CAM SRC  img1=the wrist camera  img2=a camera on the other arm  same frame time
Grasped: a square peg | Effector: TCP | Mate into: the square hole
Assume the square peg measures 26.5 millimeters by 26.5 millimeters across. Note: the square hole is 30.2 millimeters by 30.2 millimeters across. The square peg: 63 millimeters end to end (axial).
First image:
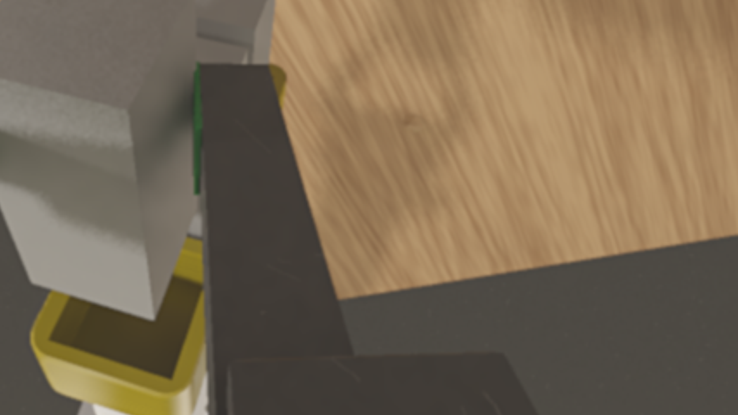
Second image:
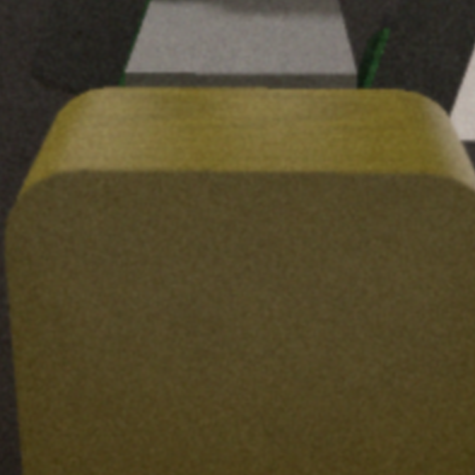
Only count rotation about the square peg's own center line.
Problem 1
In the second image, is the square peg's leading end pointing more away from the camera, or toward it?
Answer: toward
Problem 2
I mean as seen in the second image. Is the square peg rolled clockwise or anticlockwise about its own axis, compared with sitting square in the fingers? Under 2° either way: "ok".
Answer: anticlockwise
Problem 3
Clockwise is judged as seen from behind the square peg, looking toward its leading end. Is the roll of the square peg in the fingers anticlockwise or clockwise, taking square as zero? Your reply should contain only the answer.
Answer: clockwise
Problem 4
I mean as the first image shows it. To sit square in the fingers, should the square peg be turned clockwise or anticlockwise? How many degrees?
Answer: anticlockwise, 18.9°
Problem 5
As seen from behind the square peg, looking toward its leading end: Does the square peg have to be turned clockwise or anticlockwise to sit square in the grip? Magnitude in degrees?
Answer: anticlockwise, 18.9°
